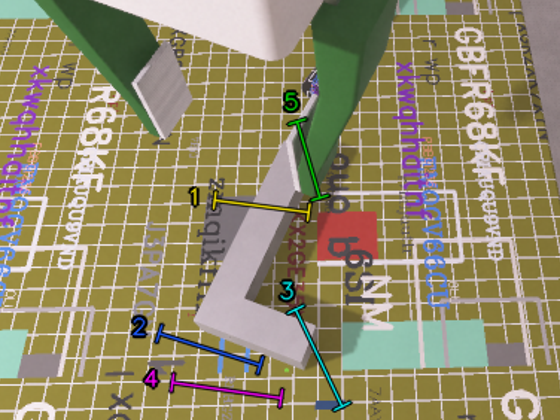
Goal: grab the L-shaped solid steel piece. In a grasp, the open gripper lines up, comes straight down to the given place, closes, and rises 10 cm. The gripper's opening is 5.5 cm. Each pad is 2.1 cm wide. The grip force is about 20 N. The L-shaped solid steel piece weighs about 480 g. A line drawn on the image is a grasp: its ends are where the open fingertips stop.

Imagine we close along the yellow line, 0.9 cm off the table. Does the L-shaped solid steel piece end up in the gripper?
Yes
